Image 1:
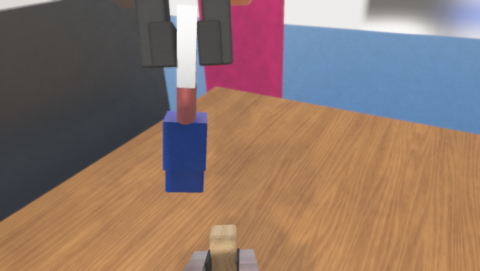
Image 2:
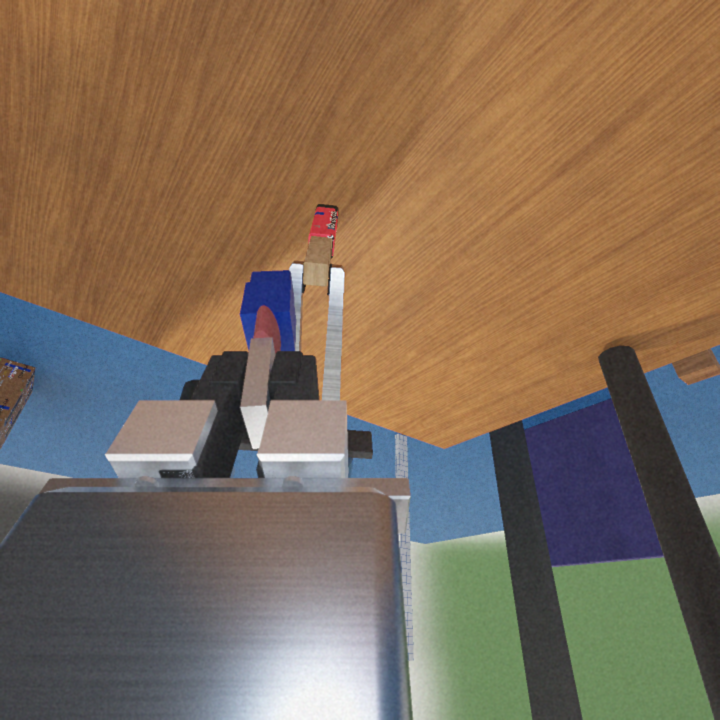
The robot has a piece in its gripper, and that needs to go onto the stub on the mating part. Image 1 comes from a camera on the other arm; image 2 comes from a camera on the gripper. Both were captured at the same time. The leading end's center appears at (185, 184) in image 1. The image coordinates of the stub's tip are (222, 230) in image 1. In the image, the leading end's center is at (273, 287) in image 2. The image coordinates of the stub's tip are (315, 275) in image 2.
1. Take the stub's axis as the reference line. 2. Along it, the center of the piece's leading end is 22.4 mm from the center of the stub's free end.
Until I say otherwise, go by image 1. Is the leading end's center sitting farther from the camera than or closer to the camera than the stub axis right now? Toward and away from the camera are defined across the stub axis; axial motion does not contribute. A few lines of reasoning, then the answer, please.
Image 1: leading end at (185, 184), stub at (222, 230)
Image 2: leading end at (273, 287), stub at (315, 275)
Let g be the gap along the axis, d the offset away from image 1's camera, and s the offset to the right in image 1
s ≈ -16.3 mm
In image 1 it looks 22.0 mm out along the axis: 0.89 g + 0.45 d + 0.02 s = 22.0
In image 2 it looks 9.2 mm out along the axis: 0.44 g - 0.86 d - 0.23 s = 9.2
Solving: g = 22.5 mm, d = 5.2 mm
Final answer: Farther
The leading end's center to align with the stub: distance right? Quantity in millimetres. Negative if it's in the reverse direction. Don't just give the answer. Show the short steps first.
Leading end at (185, 184), stub at (222, 230)
Gap along the axis ≈ 22.4 mm
Pushed straight on, it lands at (188, 228)
Its miss has a component of 34.1 px left
Scale that way ≈ 2.09 px/mm
Offset = 34.1 / 2.09 = 16.3 mm
Final answer: 16.3
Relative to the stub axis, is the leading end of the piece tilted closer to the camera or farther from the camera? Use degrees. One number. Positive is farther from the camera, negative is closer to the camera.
6
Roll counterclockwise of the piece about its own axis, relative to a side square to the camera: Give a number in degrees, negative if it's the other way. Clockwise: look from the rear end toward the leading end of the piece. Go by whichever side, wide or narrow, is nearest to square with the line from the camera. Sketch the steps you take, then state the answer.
Across its leading end, its midline runs from (166, 184) to (203, 185)
Square to the camera, that would run from (166, 184) to (203, 184)
So it's rolled about 2° clockwise
Final answer: -2
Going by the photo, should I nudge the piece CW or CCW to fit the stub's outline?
Nudge it 6° CW.
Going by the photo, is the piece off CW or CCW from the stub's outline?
It's off 6° CCW.
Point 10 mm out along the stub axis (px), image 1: (221, 210)
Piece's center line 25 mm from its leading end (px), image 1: (186, 134)
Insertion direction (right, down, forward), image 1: [0.04, 0.98, 0.20]
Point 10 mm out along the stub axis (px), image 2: (313, 284)
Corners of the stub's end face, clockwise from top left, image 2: (305, 264), (326, 266), (325, 285), (304, 283)
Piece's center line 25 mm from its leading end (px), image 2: (270, 321)
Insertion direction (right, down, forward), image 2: [0.00, -0.61, 0.79]
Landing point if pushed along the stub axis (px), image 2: (281, 266)
